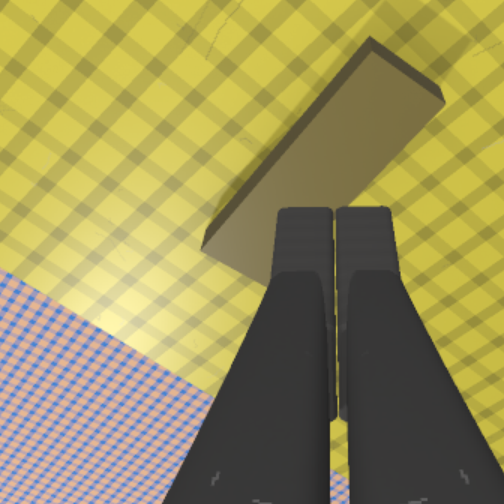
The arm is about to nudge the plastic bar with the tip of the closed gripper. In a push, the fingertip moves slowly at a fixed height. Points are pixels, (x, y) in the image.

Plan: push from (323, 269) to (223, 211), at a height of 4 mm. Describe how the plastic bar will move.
It slides, and turns clockwise by about 35° (seen from above).
